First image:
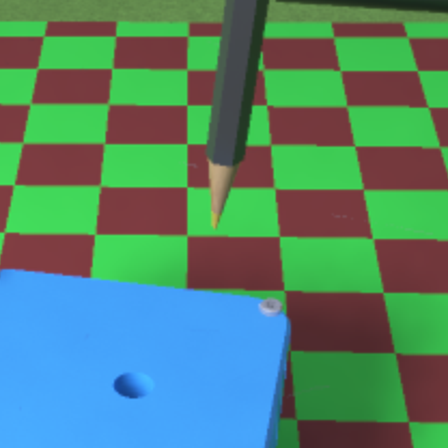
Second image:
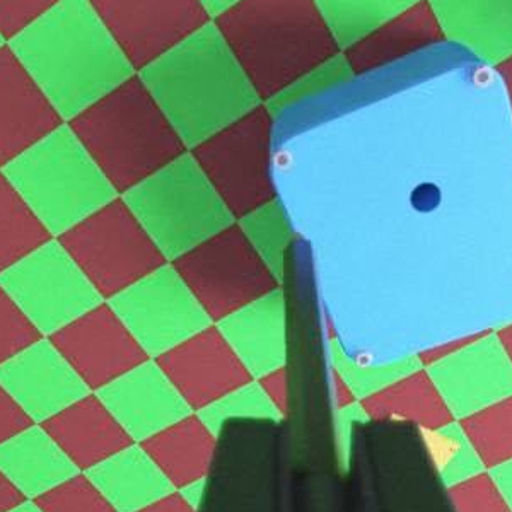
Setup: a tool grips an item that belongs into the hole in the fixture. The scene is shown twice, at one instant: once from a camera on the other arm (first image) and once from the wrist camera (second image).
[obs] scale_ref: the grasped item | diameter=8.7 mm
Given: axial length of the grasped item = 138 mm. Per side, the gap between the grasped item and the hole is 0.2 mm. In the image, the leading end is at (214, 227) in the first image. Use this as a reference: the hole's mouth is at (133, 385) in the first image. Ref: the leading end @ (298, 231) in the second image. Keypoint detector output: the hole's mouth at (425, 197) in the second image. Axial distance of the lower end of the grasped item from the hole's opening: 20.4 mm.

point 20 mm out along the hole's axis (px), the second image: (437, 221)
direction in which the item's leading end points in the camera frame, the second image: [0.02, -0.45, 0.89]
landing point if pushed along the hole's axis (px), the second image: (296, 206)
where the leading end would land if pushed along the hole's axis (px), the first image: (210, 299)
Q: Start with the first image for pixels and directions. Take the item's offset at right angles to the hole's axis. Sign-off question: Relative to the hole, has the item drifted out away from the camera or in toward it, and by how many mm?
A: Out away from the camera, 33.9 mm
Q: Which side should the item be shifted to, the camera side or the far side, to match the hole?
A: The camera side, 33.9 mm.
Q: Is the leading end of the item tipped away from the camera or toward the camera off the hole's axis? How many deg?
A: away, 2 degrees
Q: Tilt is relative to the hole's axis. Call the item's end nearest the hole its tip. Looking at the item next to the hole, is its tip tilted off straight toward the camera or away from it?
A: Its tip is tilted off away from the camera.
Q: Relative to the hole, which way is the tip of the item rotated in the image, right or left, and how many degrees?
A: Left, 4 degrees
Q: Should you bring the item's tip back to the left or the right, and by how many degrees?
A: The right, 4°
